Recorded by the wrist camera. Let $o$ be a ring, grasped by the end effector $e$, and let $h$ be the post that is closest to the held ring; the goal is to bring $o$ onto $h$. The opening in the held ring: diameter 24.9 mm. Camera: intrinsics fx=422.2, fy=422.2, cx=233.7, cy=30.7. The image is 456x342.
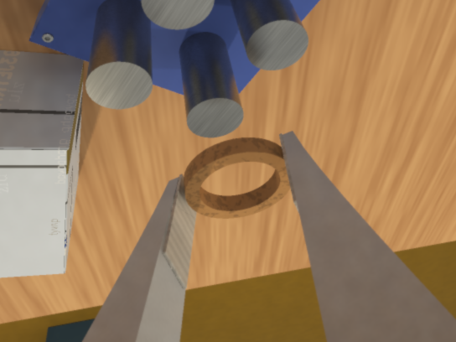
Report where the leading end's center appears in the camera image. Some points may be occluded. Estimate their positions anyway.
(237, 172)
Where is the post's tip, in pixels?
(215, 118)
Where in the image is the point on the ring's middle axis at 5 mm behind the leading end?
(240, 186)
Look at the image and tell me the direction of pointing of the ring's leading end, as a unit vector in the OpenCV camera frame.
[-0.17, -0.59, 0.79]
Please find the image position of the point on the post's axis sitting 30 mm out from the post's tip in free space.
(229, 192)
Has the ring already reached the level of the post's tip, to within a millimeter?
no
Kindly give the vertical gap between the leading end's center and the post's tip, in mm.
24.8 mm
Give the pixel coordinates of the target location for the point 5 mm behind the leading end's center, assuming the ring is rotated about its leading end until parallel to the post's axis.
(240, 186)
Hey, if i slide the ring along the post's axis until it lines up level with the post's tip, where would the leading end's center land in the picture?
(224, 113)
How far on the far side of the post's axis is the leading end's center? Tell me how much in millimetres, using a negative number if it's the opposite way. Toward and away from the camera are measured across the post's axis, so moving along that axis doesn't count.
-1.7
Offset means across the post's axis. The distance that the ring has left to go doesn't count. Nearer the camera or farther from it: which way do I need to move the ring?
Farther from it.
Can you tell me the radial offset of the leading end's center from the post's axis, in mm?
4.0 mm
